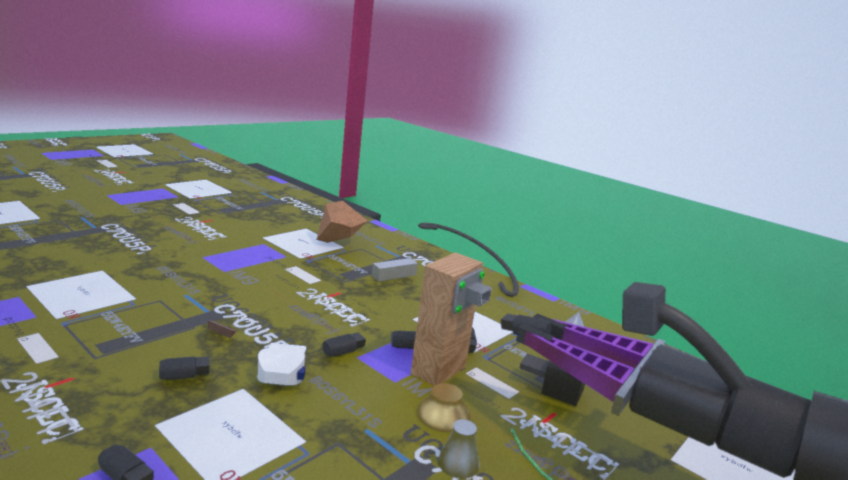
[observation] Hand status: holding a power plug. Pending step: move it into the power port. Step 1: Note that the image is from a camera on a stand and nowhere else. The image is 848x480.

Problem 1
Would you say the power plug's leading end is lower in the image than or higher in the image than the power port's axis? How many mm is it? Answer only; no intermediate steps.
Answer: Lower, 13.9 mm
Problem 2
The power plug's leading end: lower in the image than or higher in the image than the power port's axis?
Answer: Lower
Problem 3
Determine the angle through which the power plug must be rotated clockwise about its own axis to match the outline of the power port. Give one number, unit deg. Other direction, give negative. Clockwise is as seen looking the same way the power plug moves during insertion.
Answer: 0.0
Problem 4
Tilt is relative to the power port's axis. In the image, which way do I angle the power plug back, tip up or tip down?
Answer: Tip up
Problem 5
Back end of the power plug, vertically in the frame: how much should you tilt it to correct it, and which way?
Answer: 10.6°, down
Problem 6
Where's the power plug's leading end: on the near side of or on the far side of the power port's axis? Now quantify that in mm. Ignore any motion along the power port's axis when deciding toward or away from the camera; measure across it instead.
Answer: Can't tell exactly from this view: probably between 9.0 mm to the near side and 1.0 mm to the far side. A closer look or another angle would help.
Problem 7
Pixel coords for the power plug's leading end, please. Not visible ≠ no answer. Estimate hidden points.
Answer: [503, 321]
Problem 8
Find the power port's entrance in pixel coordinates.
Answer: [485, 297]
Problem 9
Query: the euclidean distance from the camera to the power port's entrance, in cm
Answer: 53.4 cm
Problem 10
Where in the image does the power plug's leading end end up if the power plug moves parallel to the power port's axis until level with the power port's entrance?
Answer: [479, 311]
